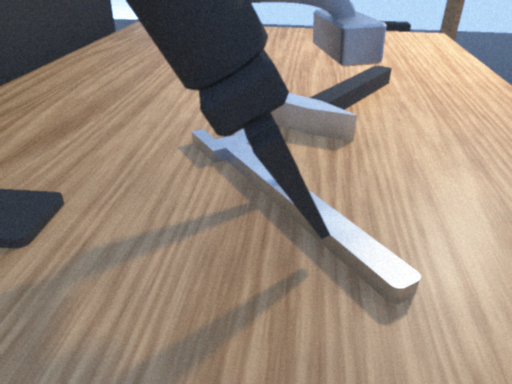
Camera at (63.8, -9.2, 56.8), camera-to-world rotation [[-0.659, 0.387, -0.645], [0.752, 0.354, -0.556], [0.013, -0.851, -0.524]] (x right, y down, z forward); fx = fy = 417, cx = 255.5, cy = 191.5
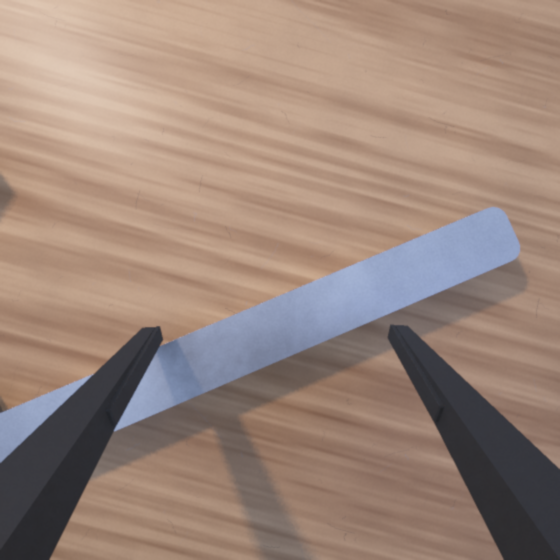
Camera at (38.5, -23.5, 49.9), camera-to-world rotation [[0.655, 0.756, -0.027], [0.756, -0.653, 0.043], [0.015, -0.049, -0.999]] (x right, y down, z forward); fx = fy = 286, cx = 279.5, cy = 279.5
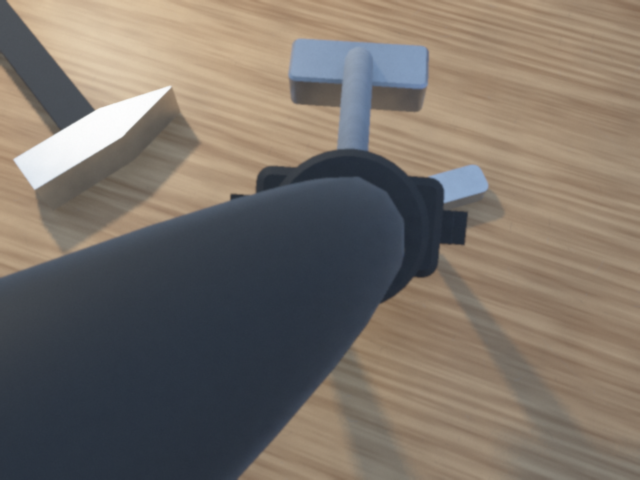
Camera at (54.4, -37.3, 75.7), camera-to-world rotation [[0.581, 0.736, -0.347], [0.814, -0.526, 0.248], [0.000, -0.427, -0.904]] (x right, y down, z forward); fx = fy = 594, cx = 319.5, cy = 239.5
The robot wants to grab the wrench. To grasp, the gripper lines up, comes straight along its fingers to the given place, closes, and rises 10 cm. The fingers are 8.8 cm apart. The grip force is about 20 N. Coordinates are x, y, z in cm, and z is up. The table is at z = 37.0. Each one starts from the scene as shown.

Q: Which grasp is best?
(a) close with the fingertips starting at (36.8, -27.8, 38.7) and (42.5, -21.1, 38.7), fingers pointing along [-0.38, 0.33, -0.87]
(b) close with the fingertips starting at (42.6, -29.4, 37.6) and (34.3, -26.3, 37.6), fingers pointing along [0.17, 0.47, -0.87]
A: (b)

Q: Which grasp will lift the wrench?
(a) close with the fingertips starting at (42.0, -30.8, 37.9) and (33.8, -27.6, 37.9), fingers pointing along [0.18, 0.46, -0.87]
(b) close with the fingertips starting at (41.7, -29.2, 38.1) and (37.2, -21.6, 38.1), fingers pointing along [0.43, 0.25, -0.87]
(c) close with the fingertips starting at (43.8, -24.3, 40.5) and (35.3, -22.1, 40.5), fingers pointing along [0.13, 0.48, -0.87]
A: (a)

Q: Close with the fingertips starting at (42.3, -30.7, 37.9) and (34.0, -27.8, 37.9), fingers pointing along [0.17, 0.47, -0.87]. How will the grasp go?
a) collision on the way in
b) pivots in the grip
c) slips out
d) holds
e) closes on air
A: d

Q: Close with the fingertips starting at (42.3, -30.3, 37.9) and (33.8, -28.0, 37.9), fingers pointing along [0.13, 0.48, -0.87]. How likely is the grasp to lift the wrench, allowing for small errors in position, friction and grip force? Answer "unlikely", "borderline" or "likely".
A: borderline

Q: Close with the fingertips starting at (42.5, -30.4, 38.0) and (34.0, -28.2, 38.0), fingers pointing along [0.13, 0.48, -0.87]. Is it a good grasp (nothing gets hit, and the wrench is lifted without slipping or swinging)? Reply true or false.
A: true
